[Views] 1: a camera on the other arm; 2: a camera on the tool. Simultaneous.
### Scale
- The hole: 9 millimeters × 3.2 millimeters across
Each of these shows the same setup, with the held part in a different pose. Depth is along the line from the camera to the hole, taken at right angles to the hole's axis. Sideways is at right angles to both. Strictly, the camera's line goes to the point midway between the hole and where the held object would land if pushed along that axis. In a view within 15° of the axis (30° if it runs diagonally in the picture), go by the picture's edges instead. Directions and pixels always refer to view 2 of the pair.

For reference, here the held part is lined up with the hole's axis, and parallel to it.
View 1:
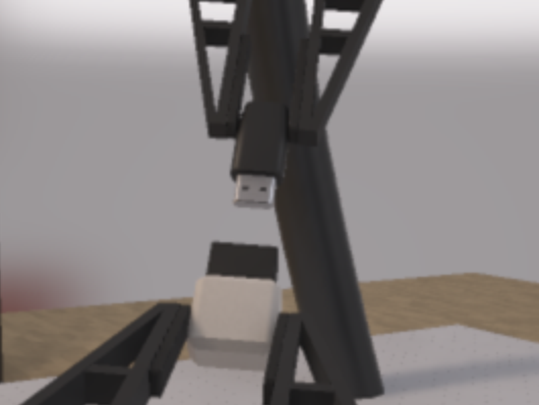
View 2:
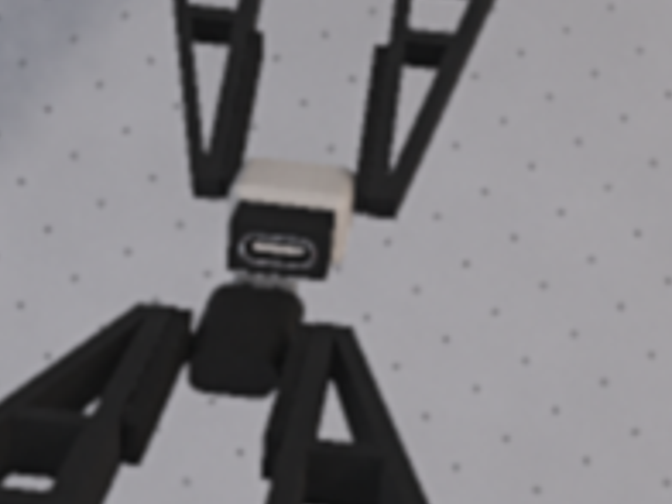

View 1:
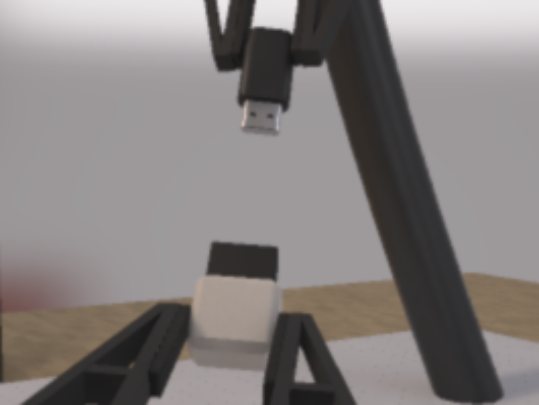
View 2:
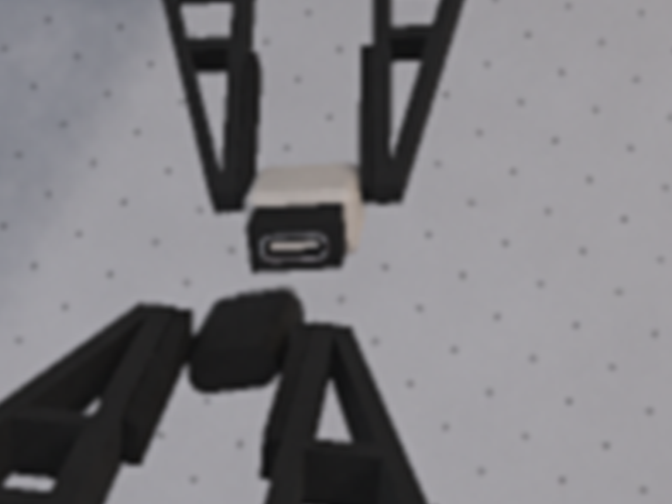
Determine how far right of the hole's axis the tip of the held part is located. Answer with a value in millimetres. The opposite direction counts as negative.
-1

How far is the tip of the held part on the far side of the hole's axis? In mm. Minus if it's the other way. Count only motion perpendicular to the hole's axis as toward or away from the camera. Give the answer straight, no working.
-4

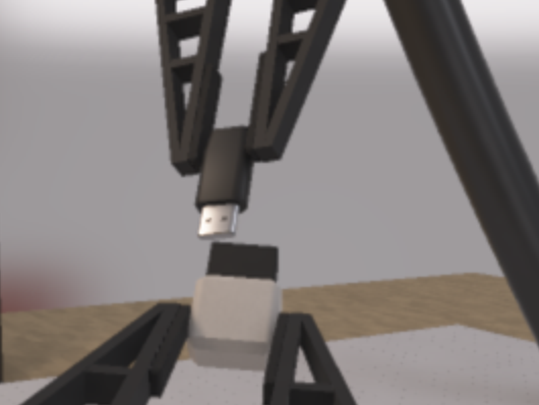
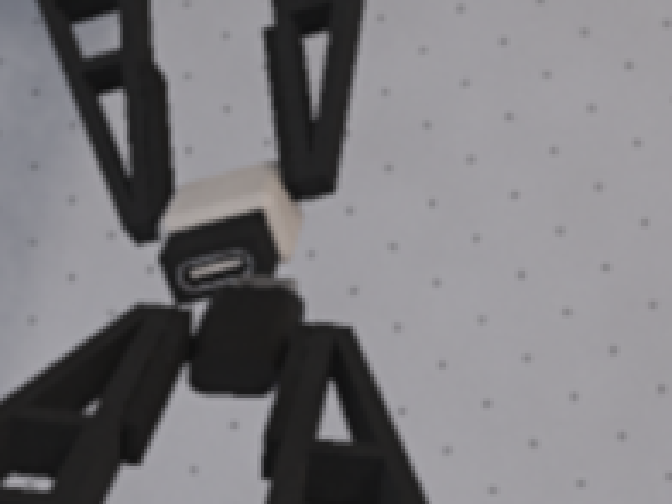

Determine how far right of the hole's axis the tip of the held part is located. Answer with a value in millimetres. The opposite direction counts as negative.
+7

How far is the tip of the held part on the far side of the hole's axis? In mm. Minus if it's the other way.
-2

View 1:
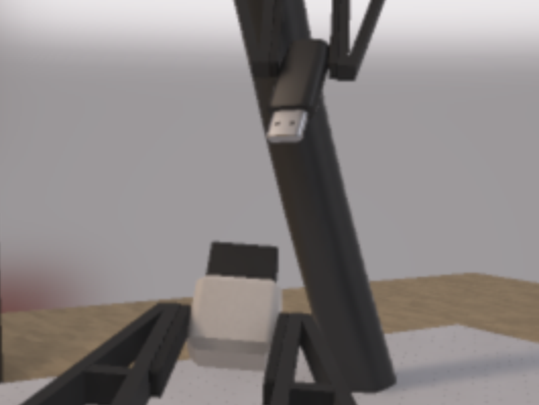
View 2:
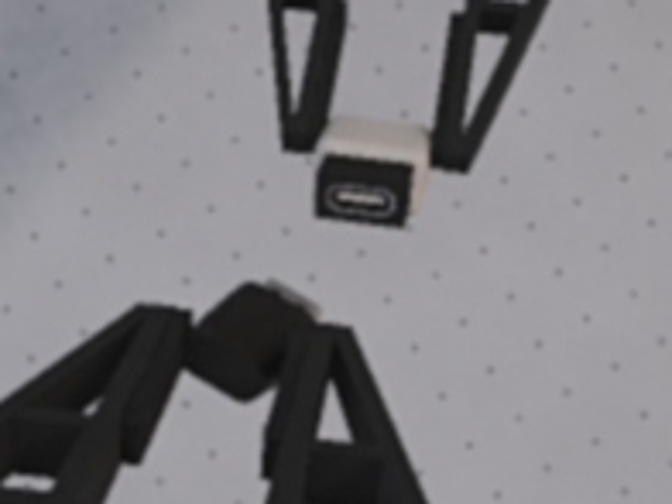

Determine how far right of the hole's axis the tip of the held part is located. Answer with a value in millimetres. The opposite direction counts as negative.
-4

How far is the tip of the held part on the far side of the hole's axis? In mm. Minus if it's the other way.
+3

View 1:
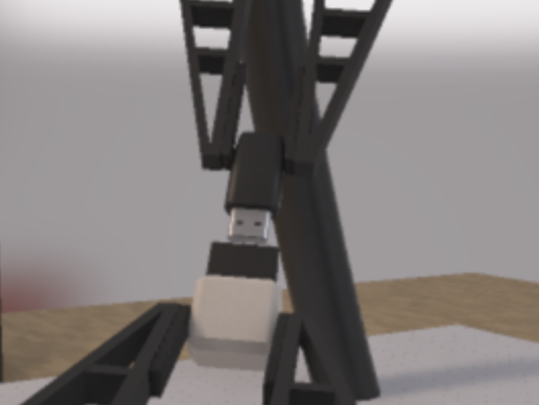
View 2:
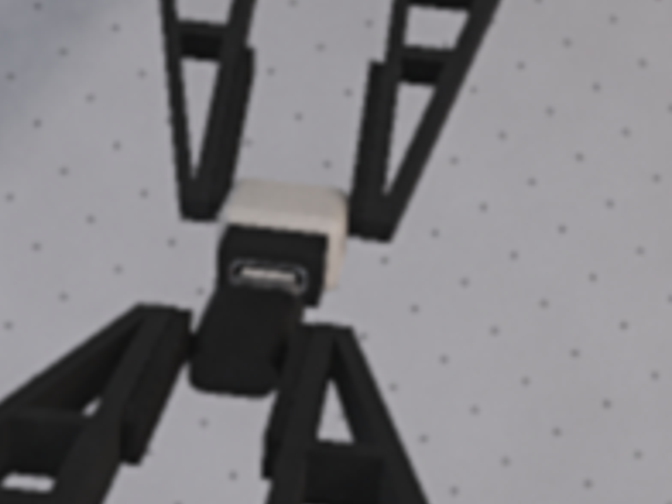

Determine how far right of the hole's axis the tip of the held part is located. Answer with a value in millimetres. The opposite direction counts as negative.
0

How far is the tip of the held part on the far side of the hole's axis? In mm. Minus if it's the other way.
0
